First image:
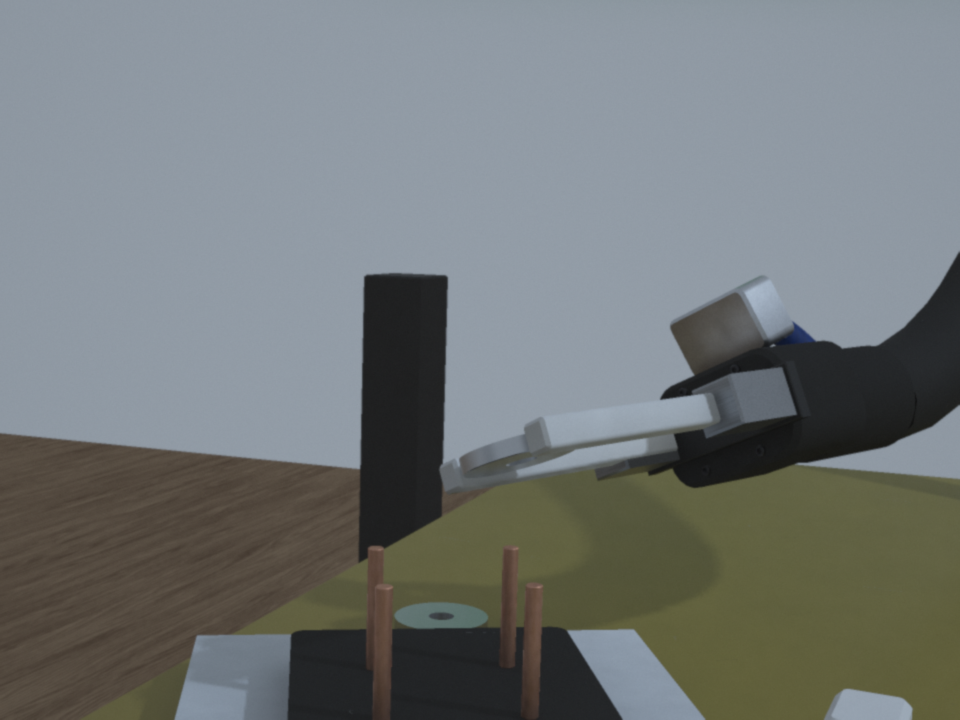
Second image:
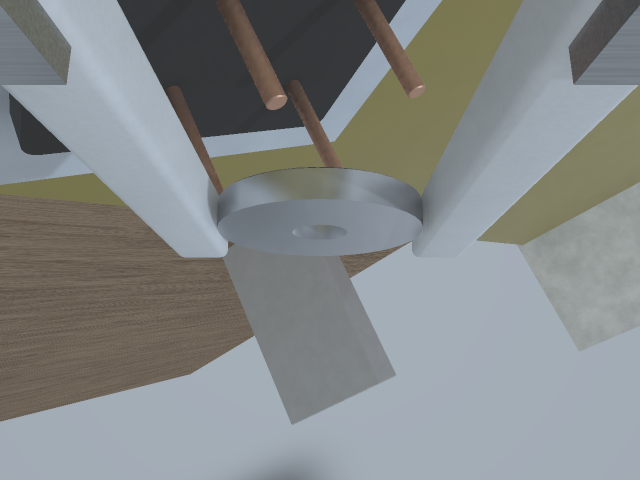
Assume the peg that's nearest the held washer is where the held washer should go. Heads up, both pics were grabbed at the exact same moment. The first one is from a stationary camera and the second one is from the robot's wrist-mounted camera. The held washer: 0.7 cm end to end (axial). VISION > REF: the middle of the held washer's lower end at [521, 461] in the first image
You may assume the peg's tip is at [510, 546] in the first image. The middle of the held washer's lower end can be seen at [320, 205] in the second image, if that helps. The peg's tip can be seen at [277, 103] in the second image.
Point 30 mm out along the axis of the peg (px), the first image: [513, 470]
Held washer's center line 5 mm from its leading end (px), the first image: [518, 449]
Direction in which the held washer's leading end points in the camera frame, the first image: [0.25, 0.95, -0.21]
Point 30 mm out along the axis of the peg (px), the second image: [324, 201]
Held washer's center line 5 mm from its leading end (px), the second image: [320, 225]
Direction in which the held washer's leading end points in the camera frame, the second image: [0.00, -0.97, 0.26]
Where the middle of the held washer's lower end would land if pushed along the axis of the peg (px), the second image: [266, 94]
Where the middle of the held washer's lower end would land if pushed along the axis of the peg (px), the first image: [518, 543]
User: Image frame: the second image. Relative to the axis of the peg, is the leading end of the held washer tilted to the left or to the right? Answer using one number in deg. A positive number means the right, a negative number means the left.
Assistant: 24
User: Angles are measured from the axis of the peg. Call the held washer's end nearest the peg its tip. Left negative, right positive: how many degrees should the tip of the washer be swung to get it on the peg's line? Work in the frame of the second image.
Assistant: -24°
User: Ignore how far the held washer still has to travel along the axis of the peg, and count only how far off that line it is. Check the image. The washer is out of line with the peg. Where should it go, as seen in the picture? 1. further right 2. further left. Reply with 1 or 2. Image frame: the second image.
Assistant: 1
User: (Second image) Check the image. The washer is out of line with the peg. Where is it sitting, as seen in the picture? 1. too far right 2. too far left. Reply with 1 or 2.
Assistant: 2
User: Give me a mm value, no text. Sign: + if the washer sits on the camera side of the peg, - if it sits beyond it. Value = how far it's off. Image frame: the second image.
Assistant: 6.1
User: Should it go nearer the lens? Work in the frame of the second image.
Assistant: No
